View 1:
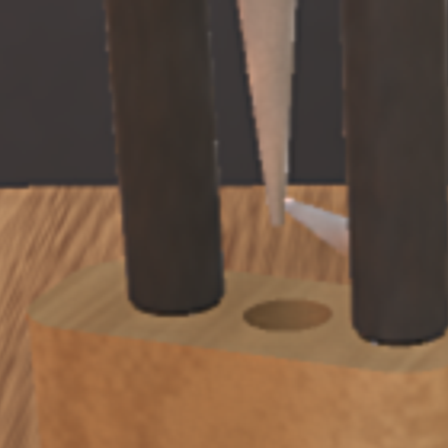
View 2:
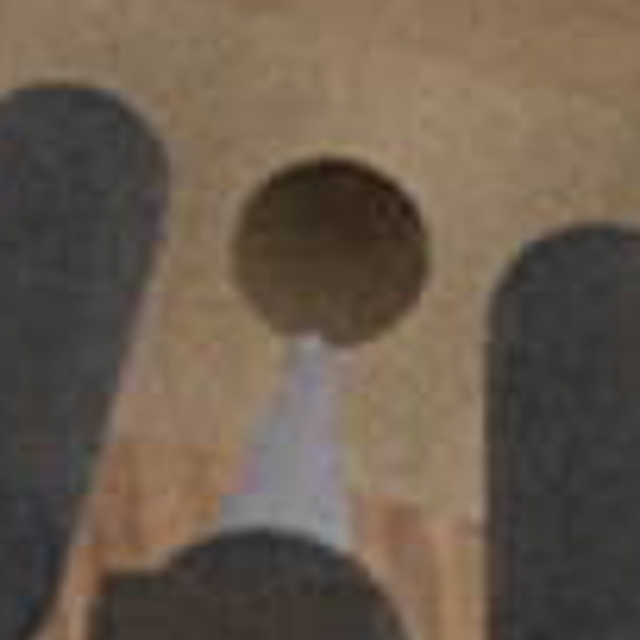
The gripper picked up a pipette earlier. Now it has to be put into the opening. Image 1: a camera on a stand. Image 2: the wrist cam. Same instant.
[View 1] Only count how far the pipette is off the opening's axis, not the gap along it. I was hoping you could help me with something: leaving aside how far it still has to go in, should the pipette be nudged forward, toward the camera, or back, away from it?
back
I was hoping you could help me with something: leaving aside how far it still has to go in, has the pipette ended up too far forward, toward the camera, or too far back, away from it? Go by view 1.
forward
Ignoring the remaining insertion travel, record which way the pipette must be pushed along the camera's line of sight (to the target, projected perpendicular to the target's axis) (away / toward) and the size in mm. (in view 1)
Away, 1.1 mm
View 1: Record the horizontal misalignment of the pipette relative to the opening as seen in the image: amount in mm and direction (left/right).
0.7 mm left
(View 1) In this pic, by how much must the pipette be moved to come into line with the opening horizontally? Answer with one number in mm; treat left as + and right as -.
-0.7 mm
